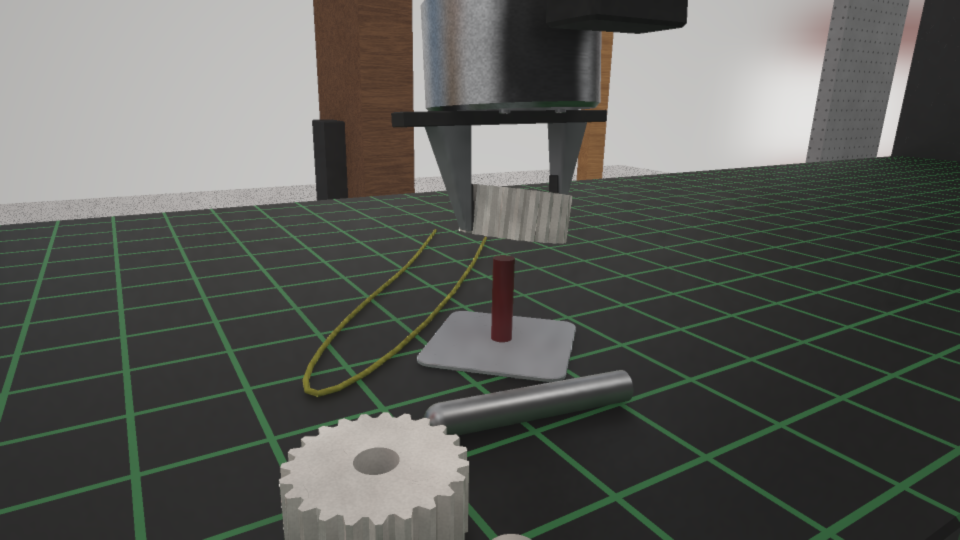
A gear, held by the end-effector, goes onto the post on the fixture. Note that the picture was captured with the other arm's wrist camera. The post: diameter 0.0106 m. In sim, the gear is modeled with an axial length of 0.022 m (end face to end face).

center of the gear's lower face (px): (512,236)
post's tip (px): (504,258)
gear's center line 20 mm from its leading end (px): (517,194)
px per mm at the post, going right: 2.1
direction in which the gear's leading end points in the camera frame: [-0.12, 0.99, 0.12]
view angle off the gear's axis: 86.7 degrees
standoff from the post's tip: 0.0106 m
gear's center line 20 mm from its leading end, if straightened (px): (513,194)
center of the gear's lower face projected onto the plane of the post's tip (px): (511,257)

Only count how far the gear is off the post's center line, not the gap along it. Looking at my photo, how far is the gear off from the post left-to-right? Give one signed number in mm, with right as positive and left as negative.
+3.6 mm

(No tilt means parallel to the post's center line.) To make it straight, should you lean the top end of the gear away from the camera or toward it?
toward

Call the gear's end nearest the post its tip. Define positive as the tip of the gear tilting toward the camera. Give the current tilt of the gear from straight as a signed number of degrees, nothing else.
10.2
